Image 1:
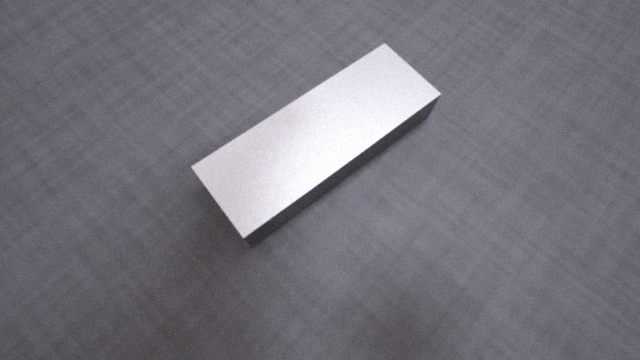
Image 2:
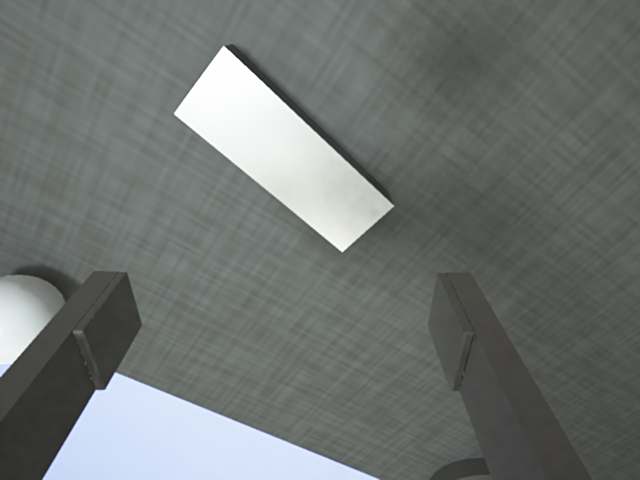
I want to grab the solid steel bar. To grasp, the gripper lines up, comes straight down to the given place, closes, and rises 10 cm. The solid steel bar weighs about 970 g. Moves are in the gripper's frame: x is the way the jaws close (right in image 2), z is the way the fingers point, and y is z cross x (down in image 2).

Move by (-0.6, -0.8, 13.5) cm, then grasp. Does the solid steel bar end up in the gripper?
No.

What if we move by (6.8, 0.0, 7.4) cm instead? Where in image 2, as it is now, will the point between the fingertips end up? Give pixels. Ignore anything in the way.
(448, 197)

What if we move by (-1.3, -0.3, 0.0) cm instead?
(239, 289)
